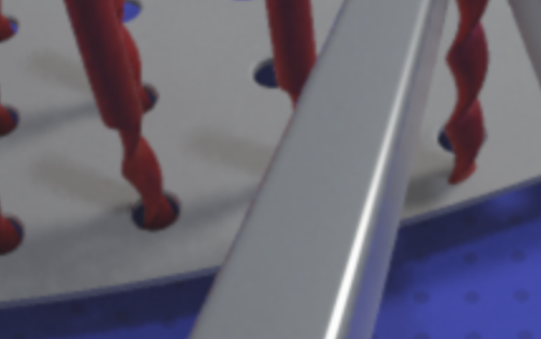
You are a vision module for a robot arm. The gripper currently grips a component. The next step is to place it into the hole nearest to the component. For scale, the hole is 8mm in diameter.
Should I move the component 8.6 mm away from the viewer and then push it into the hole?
Yes. It's already straight, so go ahead.

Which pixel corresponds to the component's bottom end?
(462, 173)

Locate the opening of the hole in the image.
(460, 135)

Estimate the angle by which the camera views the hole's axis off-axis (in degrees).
40.3

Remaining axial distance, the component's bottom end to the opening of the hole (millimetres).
0.1 mm

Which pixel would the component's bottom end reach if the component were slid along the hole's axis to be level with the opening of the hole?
(462, 174)

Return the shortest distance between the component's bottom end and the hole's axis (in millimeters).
8.6
